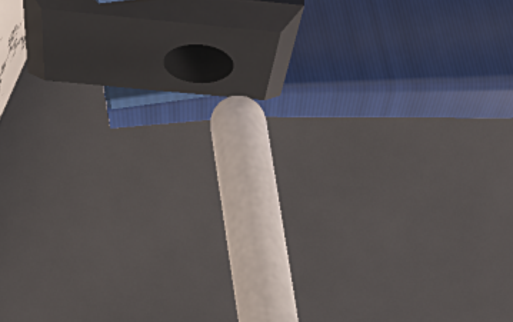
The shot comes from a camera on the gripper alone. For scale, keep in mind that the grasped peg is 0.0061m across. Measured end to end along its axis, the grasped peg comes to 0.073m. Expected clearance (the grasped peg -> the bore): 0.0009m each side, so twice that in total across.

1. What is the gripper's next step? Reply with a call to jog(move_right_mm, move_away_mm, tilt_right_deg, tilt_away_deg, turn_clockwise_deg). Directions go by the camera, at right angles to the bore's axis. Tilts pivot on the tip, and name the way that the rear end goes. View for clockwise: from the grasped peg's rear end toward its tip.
jog(-4.2, 2.5, -9, 0, 0)

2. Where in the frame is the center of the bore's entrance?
[198, 64]

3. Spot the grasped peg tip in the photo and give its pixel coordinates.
[234, 100]

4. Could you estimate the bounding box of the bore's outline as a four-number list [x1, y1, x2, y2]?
[163, 44, 233, 83]

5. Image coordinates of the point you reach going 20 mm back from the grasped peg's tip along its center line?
[259, 265]

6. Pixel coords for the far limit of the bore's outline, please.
[198, 83]

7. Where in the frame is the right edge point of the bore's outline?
[233, 66]

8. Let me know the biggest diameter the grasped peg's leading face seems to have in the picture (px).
25 px

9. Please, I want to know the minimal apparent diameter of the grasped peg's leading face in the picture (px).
13 px

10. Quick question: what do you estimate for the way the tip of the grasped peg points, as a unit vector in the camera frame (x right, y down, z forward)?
[-0.15, -0.94, 0.32]

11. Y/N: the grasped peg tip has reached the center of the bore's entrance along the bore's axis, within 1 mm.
no

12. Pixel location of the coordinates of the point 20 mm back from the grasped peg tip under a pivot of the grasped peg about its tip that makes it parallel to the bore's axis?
[229, 266]

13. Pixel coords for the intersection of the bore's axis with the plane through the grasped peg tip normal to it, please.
[196, 110]

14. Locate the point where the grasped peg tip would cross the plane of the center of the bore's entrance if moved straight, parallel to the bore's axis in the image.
[236, 53]

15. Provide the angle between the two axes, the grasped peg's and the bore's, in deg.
9°
